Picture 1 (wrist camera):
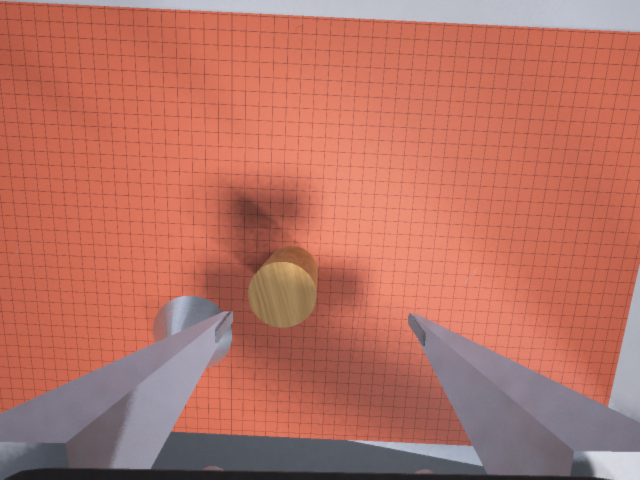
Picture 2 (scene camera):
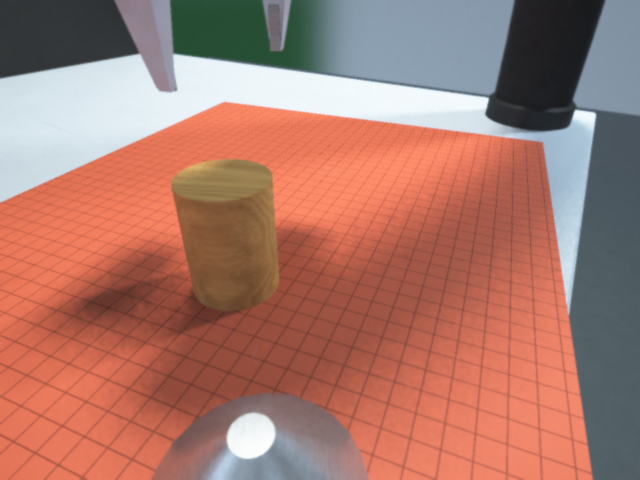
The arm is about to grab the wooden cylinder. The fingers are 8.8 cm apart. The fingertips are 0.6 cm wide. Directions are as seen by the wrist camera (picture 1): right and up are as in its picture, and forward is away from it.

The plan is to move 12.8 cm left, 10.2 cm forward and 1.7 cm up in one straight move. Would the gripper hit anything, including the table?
Yes.

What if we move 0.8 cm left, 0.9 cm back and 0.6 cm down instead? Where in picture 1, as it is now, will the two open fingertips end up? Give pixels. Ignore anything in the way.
(210, 333) and (396, 335)

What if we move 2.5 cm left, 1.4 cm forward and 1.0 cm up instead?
(195, 291) and (354, 293)

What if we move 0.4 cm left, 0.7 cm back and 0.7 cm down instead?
(218, 334) and (403, 337)

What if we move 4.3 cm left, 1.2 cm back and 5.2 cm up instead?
(130, 211) and (321, 213)

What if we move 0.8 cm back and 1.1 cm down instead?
(227, 343) and (413, 346)

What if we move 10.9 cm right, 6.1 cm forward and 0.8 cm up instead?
(410, 282) and (533, 284)

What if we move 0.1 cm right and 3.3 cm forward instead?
(251, 301) and (393, 303)
